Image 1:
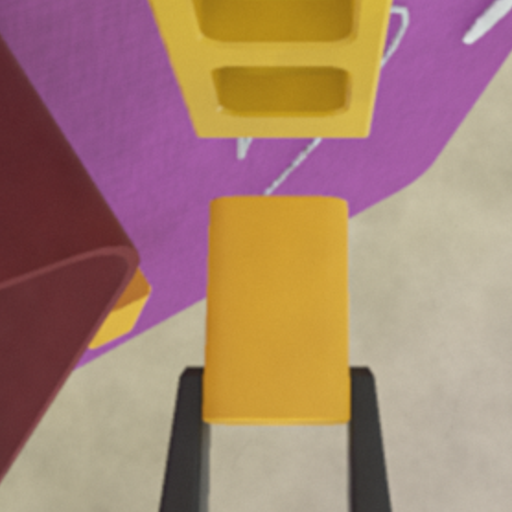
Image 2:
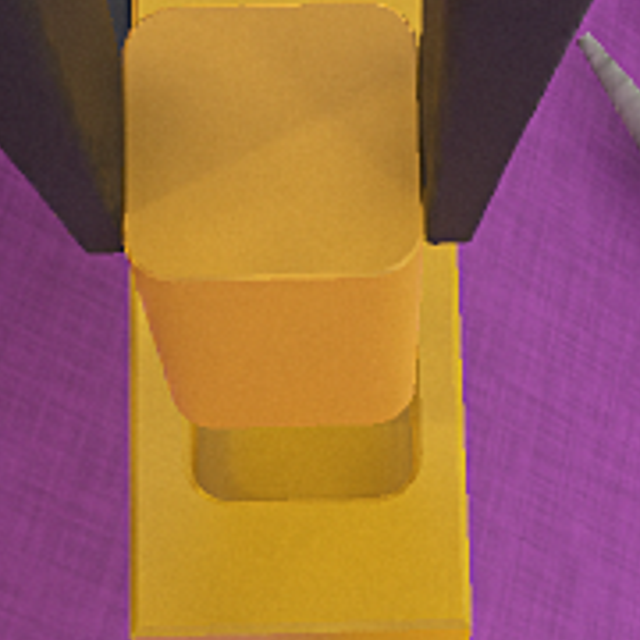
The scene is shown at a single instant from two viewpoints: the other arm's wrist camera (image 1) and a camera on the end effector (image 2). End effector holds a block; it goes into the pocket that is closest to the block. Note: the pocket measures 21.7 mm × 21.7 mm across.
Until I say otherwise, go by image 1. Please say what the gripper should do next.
It's lined up and straight, so guide it straight in.
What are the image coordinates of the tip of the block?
(279, 212)
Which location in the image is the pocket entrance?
(280, 93)
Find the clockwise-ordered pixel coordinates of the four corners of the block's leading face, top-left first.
(206, 195), (348, 195), (343, 227), (219, 227)
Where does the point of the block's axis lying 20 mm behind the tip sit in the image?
(278, 339)
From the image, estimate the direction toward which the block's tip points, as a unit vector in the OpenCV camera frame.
[0.00, -0.96, 0.28]
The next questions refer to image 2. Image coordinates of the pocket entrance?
(300, 390)
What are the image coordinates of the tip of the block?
(291, 311)
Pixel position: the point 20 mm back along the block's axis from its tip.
(280, 213)
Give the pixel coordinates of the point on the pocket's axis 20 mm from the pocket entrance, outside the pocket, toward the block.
(291, 313)
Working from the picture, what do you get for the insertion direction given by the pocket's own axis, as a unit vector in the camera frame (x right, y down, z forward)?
[0.01, 0.22, 0.97]
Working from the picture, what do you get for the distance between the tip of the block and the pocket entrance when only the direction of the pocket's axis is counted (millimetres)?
20.3
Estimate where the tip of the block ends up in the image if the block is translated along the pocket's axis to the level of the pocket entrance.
(300, 390)
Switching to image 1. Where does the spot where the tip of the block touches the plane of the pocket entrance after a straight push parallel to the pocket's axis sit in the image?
(280, 93)
